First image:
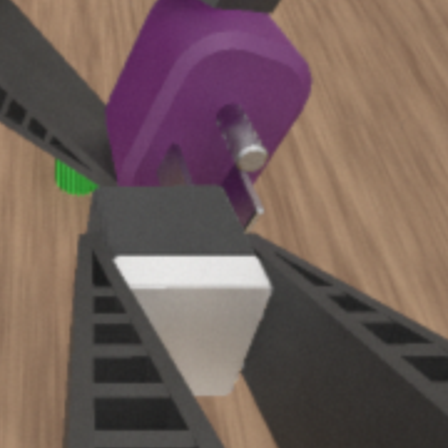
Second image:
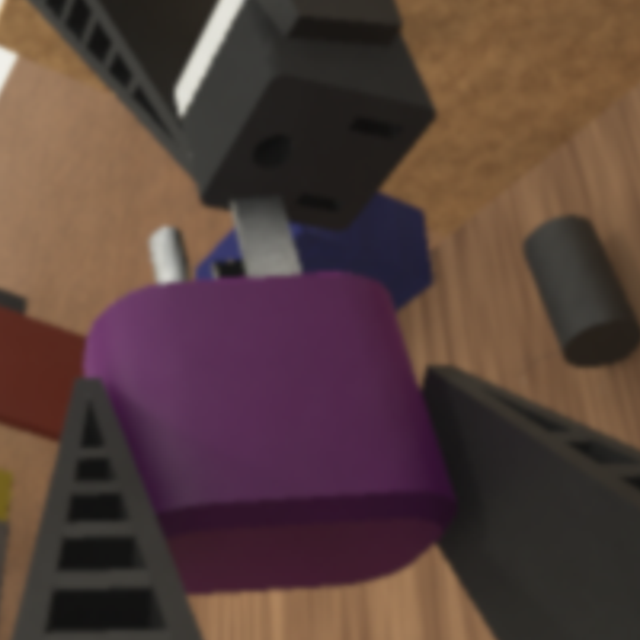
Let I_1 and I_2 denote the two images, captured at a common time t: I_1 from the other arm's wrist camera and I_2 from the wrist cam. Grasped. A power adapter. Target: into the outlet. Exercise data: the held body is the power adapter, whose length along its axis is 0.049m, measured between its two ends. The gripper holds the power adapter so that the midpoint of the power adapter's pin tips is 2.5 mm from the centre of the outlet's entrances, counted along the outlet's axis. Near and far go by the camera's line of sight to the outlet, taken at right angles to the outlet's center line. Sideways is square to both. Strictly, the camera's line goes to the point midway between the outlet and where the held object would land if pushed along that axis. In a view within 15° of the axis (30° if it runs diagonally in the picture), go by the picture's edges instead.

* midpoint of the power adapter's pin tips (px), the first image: (233, 190)
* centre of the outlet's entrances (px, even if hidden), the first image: (146, 244)
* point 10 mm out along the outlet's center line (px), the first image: (135, 209)
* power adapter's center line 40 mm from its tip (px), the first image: (188, 88)
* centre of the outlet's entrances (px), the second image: (313, 160)
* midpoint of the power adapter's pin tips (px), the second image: (207, 233)
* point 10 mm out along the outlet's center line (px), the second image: (330, 213)
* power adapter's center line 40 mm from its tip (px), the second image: (263, 488)
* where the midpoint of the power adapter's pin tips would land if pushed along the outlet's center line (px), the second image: (204, 221)
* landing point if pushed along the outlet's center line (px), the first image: (237, 199)
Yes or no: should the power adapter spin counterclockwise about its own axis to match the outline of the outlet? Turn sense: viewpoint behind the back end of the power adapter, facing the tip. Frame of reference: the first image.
no
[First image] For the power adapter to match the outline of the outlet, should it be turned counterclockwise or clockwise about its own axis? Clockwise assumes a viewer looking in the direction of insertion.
clockwise
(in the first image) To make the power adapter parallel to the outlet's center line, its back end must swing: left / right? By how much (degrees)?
left, 2°
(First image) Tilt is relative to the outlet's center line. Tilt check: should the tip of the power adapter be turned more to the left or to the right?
right
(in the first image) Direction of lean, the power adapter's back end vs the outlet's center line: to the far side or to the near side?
far side
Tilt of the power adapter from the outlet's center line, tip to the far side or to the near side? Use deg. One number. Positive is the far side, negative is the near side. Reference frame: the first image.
-4
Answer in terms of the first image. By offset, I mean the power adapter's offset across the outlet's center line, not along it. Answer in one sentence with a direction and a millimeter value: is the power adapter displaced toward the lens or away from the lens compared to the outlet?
It is displaced 1.8 mm toward the lens.
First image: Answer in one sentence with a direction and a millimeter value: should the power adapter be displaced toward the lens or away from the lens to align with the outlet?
It should be displaced 1.8 mm away from the lens.
